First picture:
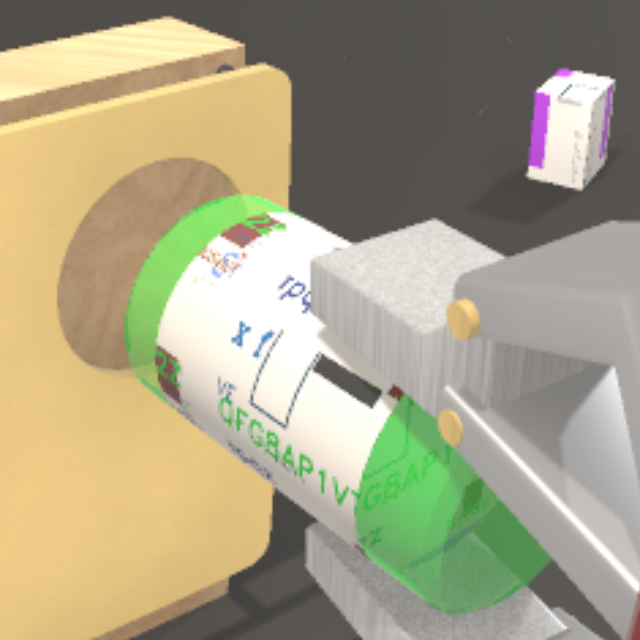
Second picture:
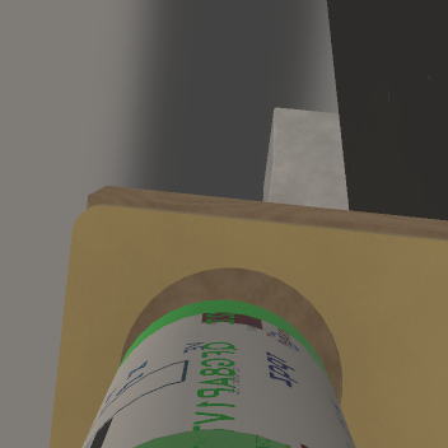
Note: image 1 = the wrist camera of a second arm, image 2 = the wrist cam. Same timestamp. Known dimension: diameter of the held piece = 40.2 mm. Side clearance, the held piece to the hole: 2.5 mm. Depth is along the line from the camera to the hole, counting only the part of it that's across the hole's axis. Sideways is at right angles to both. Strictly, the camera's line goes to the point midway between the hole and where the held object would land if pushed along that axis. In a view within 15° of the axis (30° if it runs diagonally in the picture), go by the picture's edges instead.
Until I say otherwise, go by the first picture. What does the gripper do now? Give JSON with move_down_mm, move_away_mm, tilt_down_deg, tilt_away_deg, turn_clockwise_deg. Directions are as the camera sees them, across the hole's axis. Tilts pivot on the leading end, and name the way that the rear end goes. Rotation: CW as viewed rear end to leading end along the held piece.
{"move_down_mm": 1.2, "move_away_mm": 0.9, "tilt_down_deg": 0, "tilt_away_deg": 0, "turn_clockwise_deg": 0}
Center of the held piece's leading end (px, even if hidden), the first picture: [210, 296]
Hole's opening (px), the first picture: [158, 270]
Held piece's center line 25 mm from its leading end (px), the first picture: [300, 354]
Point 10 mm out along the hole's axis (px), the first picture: [189, 290]
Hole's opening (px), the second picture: [230, 380]
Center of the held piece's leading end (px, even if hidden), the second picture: [222, 409]
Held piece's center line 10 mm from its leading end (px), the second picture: [221, 432]
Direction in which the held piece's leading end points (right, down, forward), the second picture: [0.04, 0.05, 1.00]
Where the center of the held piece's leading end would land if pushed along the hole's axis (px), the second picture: [222, 379]
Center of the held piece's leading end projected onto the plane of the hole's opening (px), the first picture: [158, 263]
